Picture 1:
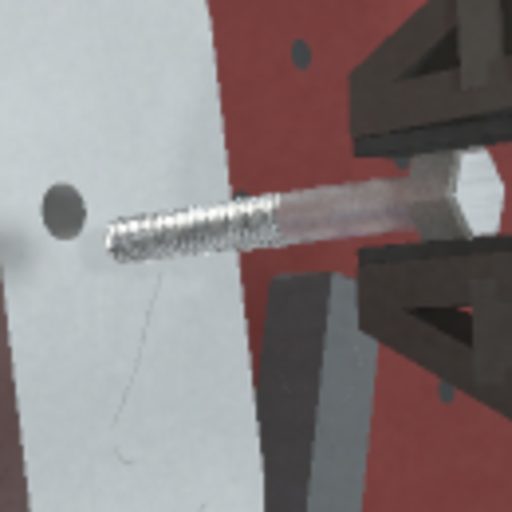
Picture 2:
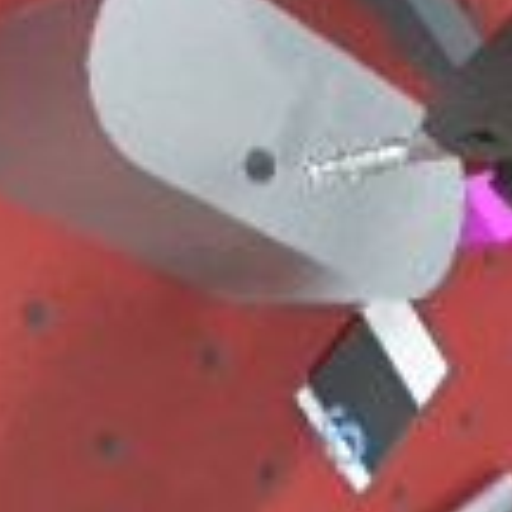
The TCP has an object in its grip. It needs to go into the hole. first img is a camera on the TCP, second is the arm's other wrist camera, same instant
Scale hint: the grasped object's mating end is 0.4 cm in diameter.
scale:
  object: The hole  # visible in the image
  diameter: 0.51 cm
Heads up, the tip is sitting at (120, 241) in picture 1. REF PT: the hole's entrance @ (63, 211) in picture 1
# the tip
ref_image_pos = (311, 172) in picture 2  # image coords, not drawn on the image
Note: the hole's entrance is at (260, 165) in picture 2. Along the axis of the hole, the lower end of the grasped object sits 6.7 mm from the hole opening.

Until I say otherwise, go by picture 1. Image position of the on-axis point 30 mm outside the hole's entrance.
(342, 175)
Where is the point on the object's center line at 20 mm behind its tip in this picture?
(319, 214)
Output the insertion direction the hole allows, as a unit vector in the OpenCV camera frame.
[-0.60, 0.05, 0.80]
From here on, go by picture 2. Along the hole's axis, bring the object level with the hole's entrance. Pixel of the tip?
(276, 176)
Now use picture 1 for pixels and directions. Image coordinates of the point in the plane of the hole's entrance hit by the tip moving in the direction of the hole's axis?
(66, 246)
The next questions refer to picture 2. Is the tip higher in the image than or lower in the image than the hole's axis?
lower
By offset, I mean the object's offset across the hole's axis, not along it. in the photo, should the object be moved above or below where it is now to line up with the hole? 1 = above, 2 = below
1
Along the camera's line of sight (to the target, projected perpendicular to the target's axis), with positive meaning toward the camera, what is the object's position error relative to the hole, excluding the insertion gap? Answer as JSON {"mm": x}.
{"mm": -3}
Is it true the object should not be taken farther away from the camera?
Yes
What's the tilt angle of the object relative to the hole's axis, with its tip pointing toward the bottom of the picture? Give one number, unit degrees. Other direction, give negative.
4
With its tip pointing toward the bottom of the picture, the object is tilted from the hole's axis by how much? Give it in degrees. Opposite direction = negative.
4
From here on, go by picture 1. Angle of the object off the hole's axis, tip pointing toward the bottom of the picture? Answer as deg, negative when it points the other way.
1
